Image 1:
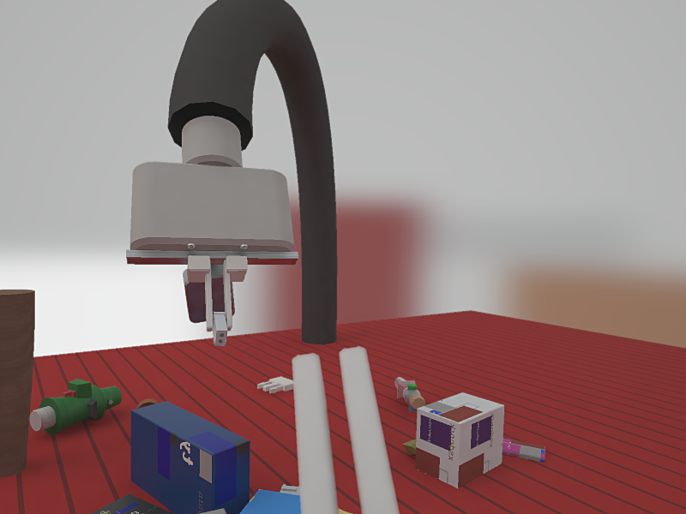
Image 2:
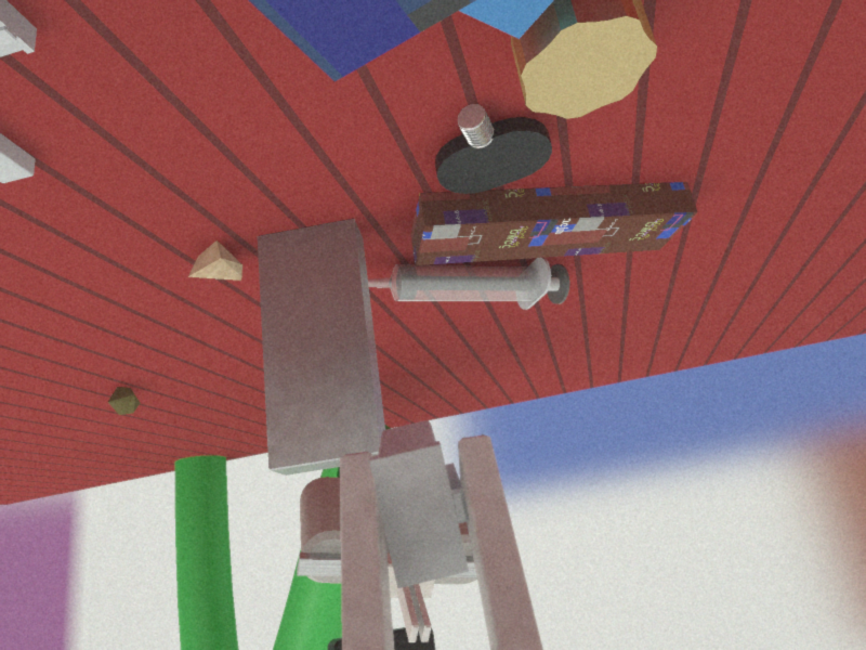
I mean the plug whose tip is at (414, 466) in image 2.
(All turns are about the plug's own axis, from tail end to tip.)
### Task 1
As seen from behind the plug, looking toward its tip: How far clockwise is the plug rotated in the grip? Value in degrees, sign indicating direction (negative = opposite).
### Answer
-5
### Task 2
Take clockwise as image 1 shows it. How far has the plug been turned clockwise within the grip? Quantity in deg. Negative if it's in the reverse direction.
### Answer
+5
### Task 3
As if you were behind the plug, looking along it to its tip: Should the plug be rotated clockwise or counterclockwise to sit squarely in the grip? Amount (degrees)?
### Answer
clockwise, 5°
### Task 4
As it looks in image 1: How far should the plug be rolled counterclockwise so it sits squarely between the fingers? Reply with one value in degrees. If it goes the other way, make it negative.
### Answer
+5
